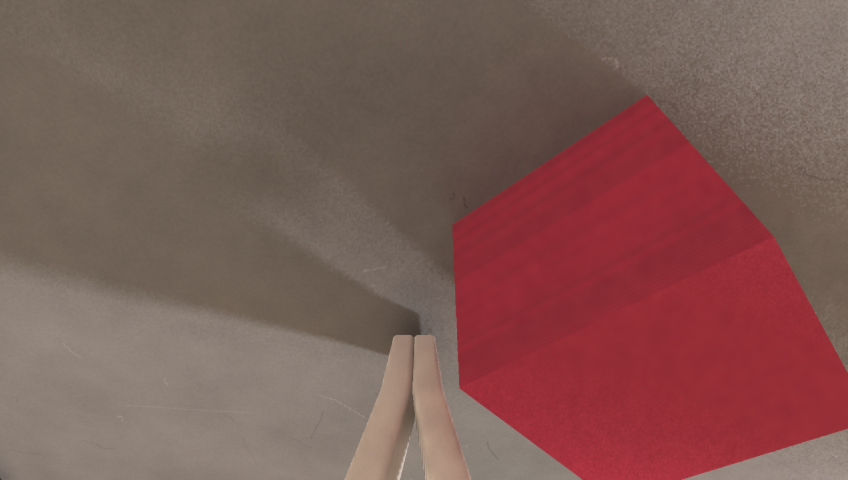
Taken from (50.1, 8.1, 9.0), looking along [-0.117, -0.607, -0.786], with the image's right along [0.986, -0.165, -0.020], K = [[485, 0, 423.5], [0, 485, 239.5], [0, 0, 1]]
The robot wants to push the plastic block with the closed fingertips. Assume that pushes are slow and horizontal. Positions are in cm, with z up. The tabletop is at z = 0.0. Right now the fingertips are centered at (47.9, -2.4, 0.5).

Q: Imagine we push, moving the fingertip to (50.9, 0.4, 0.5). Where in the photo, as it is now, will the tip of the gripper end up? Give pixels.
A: (523, 266)

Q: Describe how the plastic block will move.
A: It slides, and turns clockwise by about 15° (seen from above).

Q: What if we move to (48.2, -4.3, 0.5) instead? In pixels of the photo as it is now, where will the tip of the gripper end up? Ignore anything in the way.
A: (437, 394)

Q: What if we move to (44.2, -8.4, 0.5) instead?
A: (342, 469)
